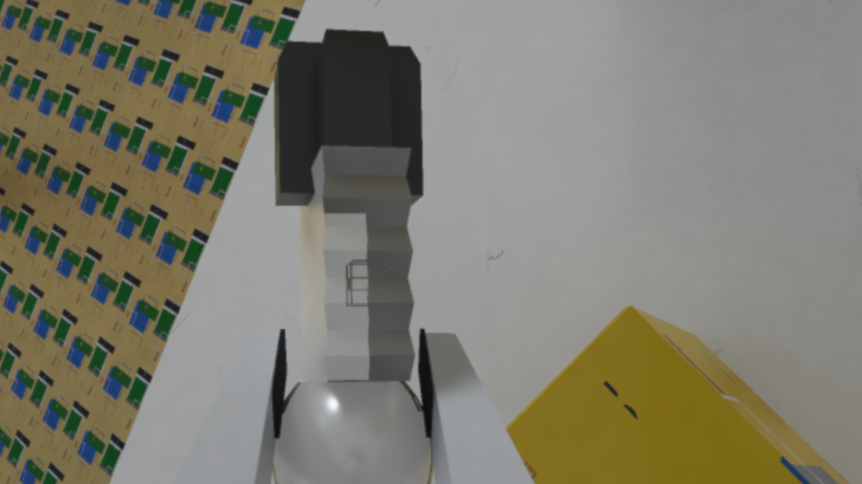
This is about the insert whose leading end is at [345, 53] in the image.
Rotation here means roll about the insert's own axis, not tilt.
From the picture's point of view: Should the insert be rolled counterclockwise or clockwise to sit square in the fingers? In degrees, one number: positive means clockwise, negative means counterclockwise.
-9
